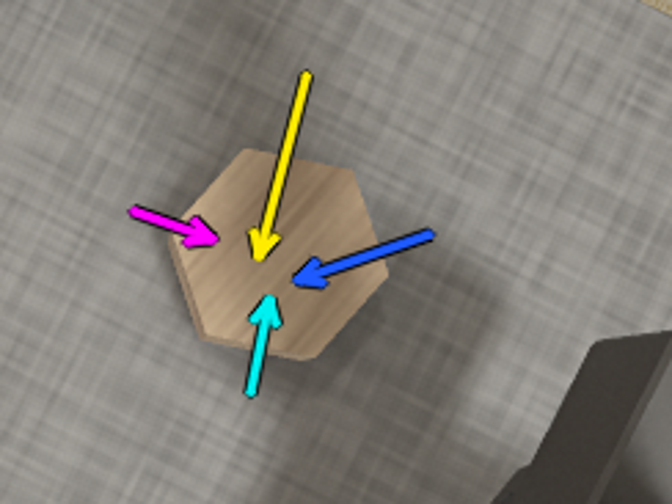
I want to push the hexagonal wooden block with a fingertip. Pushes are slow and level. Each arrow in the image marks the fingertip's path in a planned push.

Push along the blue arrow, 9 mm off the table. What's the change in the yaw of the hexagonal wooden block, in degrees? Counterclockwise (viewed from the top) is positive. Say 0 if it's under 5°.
-34

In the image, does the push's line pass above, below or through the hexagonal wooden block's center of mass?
Below it
